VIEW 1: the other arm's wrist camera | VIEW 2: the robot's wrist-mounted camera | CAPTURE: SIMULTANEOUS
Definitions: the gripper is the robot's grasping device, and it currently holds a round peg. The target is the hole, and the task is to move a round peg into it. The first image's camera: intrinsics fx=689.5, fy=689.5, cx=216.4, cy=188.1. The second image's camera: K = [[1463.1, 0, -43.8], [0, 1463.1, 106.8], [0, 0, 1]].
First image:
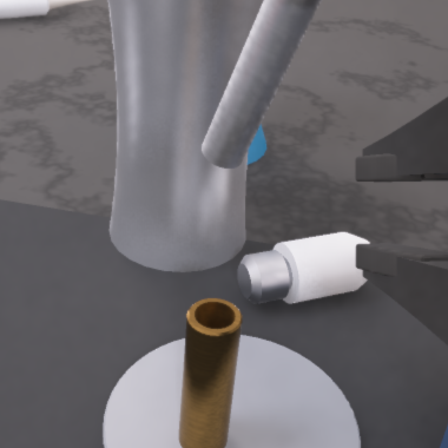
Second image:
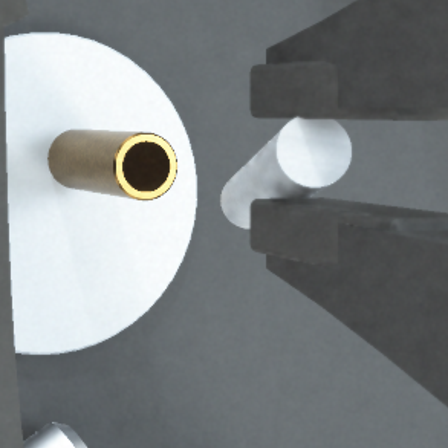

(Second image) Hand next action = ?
Tilt the round peg's back end 7 degrees down in the image and 18 degrees away from the camera, pivoting on its tip. Move the round peg 3 mm up in the image and 3 mm towards the camera. Then guide it straight in.

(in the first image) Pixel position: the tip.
(222, 153)

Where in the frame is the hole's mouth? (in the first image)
(214, 315)

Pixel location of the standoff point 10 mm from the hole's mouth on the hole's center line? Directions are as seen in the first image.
(218, 278)

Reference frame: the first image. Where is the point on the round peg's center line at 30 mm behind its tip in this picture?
(282, 22)

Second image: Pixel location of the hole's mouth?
(146, 166)

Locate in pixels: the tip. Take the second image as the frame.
(248, 200)

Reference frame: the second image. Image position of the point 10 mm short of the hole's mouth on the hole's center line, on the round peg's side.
(167, 168)

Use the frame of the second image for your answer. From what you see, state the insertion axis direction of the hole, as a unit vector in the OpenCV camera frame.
[-0.23, 0.00, 0.97]

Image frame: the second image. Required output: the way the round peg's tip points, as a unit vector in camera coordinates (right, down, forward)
[0.06, 0.17, 0.98]

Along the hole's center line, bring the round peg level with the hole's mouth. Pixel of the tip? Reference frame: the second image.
(157, 187)

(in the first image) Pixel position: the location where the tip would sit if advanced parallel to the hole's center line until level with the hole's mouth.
(208, 302)

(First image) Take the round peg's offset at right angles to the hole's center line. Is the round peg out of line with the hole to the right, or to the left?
left

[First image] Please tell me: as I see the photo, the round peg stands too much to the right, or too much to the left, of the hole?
Too much to the left
